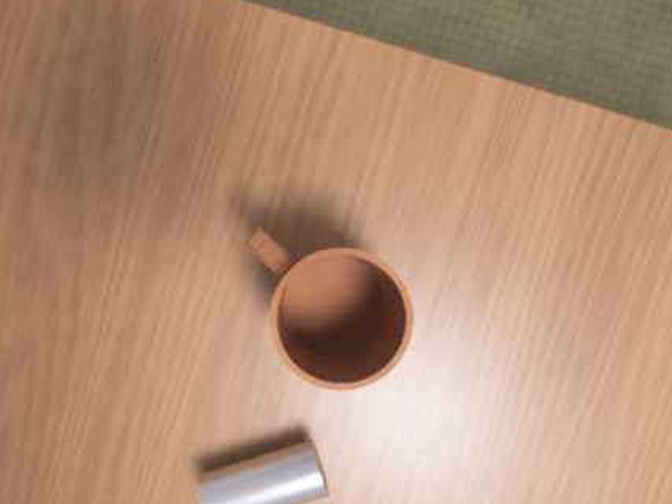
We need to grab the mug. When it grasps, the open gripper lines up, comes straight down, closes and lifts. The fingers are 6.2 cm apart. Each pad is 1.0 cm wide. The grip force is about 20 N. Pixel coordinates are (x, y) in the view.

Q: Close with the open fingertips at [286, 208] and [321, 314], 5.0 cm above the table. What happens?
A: It's held firmly, and lifts cleanly.
